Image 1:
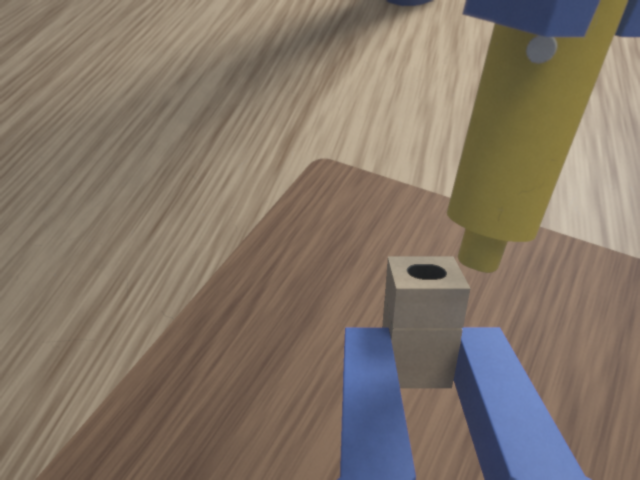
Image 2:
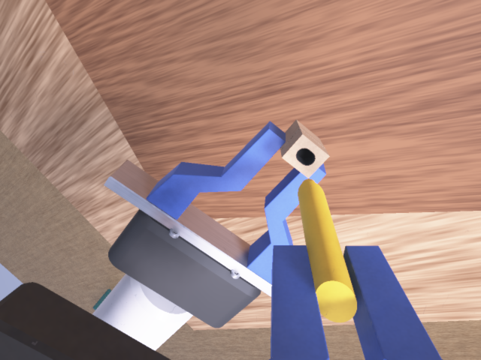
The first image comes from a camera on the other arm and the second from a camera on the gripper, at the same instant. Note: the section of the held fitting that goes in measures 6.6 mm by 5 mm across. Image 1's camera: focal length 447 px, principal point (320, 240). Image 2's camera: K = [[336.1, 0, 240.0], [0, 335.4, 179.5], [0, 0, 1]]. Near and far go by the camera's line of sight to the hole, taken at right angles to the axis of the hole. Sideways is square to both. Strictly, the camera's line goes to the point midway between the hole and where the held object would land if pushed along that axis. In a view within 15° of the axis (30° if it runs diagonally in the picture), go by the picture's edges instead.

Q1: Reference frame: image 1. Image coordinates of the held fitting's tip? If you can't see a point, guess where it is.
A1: (477, 262)

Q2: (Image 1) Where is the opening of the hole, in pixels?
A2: (426, 271)

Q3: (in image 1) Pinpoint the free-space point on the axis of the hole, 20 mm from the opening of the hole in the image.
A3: (440, 166)

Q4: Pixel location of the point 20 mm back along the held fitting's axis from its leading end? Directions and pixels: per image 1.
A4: (514, 146)

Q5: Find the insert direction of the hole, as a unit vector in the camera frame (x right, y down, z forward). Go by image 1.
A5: [0.00, 0.89, 0.46]

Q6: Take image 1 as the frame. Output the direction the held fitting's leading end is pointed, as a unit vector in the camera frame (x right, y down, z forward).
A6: [-0.07, 0.84, 0.54]

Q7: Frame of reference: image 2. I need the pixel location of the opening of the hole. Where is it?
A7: (305, 156)

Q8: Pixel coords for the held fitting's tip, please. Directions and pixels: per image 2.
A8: (309, 186)

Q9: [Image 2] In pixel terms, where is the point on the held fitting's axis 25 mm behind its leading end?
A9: (319, 230)

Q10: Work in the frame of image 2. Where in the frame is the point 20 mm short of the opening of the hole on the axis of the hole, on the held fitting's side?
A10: (313, 178)

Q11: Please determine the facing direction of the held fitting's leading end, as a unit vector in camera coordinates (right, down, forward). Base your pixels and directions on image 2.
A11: [0.06, -0.49, 0.87]

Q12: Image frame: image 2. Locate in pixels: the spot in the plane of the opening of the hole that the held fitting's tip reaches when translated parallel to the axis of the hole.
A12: (307, 180)

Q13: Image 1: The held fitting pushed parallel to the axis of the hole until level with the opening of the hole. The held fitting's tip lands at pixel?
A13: (472, 291)

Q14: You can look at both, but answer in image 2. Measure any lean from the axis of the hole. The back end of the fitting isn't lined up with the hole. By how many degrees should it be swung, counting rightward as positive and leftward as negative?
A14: +3°

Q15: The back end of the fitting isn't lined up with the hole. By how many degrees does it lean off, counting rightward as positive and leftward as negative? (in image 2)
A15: -3°

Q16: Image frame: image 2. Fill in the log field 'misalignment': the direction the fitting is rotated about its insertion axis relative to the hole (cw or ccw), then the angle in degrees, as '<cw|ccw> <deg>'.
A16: cw 30

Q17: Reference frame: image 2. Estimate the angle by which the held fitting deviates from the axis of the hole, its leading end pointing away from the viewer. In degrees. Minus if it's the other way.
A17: -6

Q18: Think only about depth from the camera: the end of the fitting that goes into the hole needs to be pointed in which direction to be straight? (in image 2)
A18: Away from the camera

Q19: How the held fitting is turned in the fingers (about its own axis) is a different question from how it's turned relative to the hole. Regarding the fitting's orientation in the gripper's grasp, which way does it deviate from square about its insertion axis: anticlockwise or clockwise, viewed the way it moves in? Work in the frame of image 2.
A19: Anticlockwise

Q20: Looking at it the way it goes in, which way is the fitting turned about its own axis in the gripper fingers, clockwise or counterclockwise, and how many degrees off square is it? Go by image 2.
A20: 22° counterclockwise

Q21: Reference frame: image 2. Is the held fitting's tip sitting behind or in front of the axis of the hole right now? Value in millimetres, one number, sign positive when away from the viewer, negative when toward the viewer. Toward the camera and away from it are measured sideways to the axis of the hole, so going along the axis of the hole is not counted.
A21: 9
